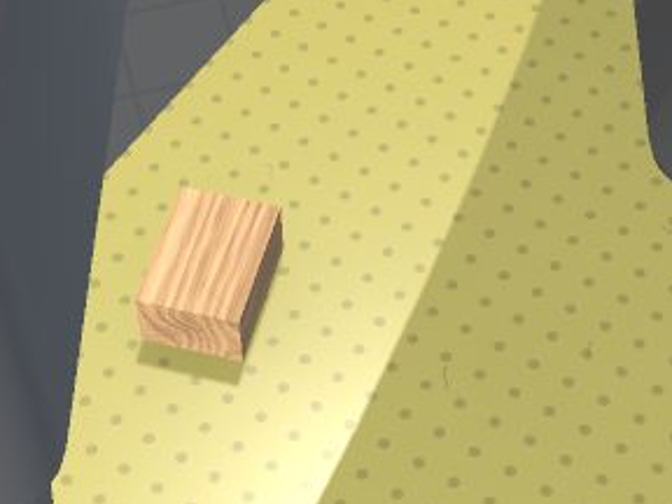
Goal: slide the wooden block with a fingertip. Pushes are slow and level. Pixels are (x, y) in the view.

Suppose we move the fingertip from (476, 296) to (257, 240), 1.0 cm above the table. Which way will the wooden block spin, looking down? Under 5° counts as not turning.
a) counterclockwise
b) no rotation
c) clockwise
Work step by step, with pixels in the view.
In the view, it goes mostly left.
The center of mass is at (211, 273). Projected to the push's height, it's at (210, 266).
The push's line passes above the center of mass.
Pushing left, above the center of mass, turns it counterclockwise.
Answer: a
